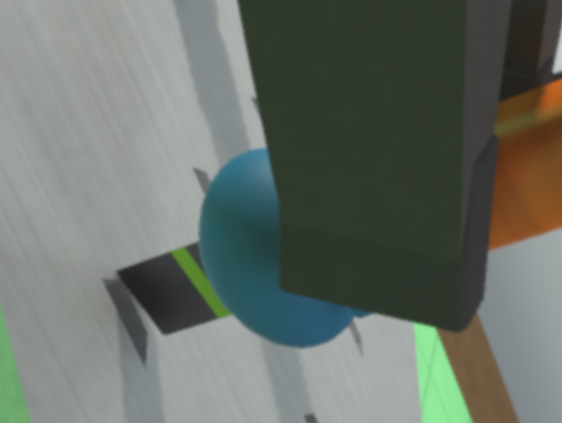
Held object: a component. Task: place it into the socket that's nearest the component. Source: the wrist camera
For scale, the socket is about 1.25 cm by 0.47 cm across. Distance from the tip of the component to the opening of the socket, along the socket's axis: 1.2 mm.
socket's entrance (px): (129, 315)
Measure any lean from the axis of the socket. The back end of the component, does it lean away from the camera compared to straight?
No
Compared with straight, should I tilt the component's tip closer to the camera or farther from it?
Closer to the camera.
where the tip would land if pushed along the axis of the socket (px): (136, 298)
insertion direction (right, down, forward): [-0.93, 0.32, 0.18]
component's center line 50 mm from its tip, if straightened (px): (535, 165)
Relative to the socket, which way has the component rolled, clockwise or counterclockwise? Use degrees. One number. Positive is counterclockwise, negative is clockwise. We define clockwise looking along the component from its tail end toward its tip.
9
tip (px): (145, 295)
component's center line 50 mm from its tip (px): (503, 174)
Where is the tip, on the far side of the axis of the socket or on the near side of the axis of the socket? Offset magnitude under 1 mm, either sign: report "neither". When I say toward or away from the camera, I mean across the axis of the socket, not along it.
far side
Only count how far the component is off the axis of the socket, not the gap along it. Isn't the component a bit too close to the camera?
No
